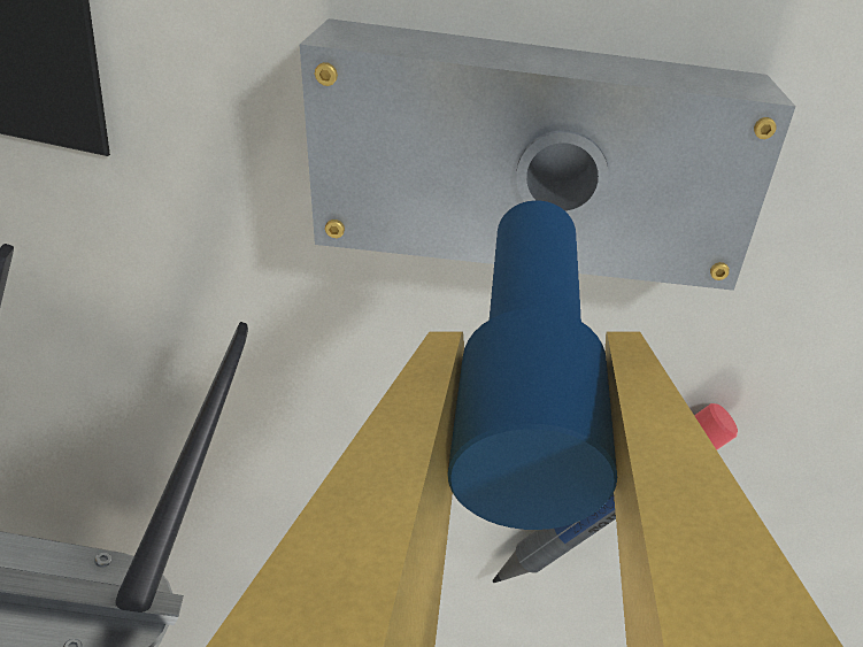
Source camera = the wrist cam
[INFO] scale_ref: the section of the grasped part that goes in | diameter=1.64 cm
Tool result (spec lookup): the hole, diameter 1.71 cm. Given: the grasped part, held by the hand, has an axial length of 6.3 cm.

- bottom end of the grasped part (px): (536, 235)
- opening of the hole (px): (562, 178)
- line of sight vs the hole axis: 23 deg
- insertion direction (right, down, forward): [0.01, -0.59, 0.80]
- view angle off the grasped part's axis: 33 deg
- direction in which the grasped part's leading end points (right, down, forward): [0.01, -0.67, 0.74]
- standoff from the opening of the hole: 0.027 m
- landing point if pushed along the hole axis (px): (537, 181)
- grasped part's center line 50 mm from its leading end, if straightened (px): (533, 390)
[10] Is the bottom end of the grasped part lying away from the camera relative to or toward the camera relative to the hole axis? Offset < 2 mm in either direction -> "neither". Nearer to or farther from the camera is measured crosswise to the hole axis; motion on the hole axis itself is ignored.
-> neither
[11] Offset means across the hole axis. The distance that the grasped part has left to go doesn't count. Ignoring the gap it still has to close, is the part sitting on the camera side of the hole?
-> No
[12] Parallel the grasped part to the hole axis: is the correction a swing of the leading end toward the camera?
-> no
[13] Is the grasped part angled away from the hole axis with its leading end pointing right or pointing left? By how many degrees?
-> 0 deg
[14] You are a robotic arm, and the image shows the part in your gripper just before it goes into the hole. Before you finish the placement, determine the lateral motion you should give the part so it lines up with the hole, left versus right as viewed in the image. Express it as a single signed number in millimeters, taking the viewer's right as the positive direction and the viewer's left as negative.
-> +6 mm
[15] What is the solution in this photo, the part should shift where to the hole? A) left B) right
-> B
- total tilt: 5 deg
